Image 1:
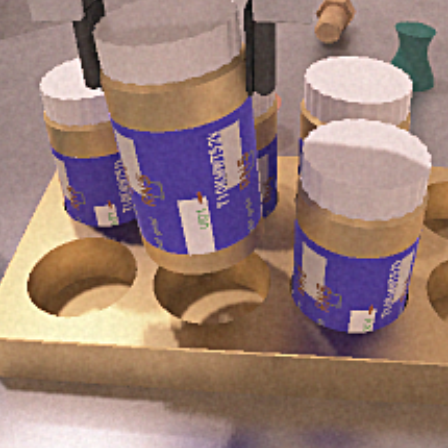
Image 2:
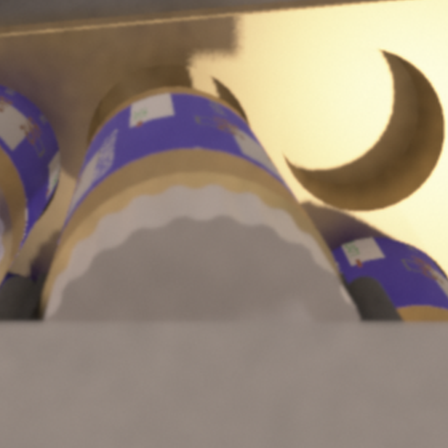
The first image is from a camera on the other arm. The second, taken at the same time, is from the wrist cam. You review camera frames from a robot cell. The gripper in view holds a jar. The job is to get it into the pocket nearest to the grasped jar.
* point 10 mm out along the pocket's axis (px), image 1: (210, 261)
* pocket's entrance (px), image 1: (211, 279)
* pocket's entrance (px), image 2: (169, 147)

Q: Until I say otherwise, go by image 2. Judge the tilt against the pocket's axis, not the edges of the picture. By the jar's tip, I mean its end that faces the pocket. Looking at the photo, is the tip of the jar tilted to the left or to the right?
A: To the left.

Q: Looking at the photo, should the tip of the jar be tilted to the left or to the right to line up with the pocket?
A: To the right.

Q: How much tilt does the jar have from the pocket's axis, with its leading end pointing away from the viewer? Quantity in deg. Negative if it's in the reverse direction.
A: 1.4

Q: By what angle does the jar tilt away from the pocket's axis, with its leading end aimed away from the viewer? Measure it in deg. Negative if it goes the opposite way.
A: 1.4
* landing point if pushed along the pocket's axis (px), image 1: (207, 278)
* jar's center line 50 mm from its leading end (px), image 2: (185, 260)
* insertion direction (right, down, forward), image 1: [0.02, 0.63, 0.78]
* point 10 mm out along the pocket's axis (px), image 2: (168, 157)
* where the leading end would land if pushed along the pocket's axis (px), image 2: (175, 149)
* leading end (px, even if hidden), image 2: (173, 174)
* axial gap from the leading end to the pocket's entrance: 22.1 mm
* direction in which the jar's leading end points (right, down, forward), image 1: [0.09, 0.62, 0.78]
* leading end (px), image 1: (204, 235)
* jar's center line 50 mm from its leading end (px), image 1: (183, 119)

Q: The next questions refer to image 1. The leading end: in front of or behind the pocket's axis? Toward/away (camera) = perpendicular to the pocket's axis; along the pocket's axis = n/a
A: behind
